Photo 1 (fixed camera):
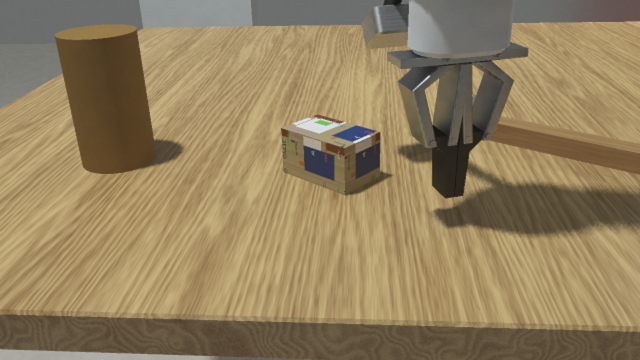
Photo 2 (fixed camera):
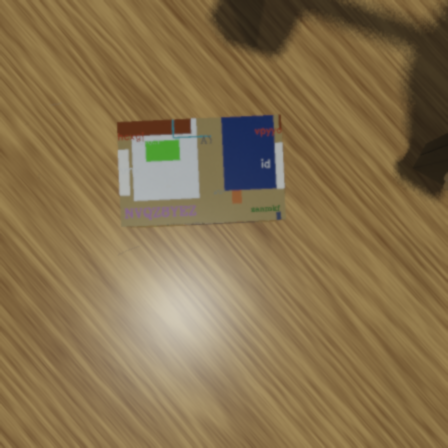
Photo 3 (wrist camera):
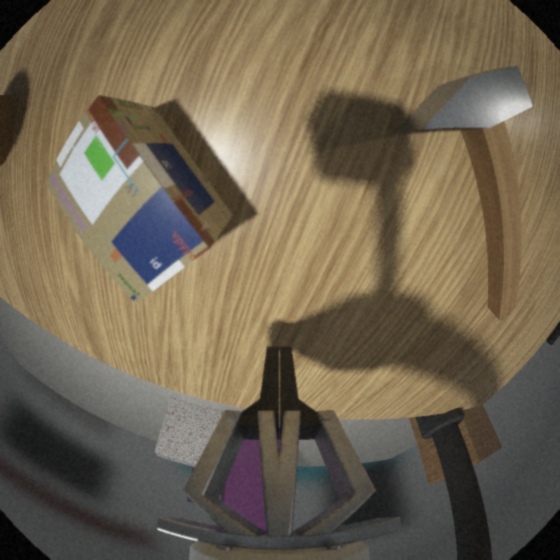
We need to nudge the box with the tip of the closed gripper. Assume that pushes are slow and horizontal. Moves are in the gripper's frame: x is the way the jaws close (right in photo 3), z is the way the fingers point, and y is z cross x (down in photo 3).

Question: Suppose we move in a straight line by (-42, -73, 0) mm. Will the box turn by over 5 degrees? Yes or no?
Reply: No

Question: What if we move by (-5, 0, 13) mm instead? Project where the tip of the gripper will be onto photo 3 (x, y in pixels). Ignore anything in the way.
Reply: (270, 342)
